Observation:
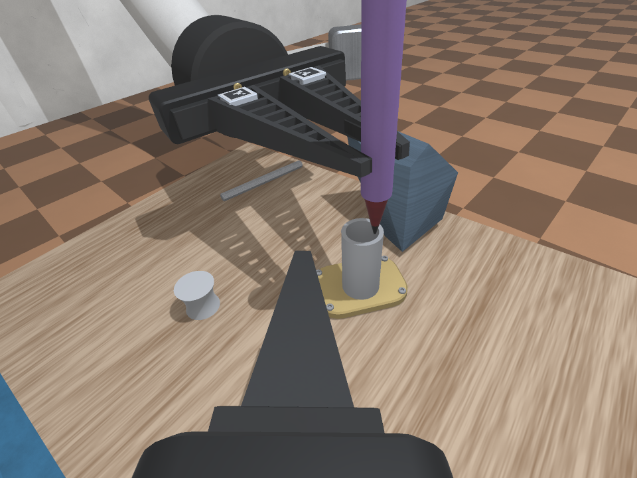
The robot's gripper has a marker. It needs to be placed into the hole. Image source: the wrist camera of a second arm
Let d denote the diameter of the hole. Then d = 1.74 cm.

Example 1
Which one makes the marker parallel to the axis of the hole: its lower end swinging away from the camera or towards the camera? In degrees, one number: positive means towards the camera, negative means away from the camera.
0.8
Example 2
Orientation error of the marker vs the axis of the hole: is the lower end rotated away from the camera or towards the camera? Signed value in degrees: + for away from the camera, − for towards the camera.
0.8
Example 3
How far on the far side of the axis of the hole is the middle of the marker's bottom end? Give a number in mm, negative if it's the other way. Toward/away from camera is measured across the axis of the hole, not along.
-1.2
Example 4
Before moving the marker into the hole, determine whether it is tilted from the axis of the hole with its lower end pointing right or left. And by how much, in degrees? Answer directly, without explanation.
1.0 deg right
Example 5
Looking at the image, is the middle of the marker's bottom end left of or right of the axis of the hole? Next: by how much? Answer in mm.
6.5 mm right
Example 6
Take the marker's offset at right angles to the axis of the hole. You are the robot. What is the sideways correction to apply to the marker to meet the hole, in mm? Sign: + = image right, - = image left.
-6.5 mm
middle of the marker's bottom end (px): (374,233)
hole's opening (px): (362,231)
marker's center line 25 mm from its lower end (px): (376,193)
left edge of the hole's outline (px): (345,230)
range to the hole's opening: 18.7 cm
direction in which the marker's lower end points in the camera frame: [0.08, 0.74, 0.67]
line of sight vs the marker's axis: 48.4 deg
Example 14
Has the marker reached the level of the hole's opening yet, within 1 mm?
yes
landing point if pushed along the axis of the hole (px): (374,233)
